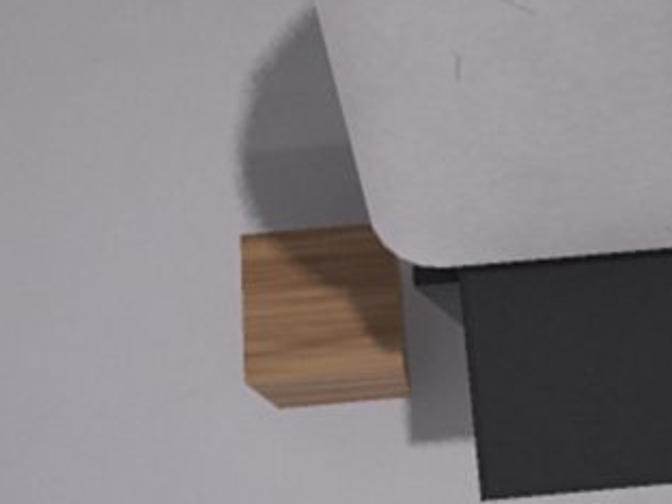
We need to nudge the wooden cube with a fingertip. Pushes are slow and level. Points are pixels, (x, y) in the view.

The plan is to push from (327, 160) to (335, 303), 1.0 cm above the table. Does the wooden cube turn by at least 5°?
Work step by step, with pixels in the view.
In the view, it goes mostly down.
The center of mass is at (331, 321). Projected to the push's height, it's at (335, 329).
The push's line passes through the center of mass.
Pushing down, through the center of mass, slides it with almost no turn.
Answer: No.
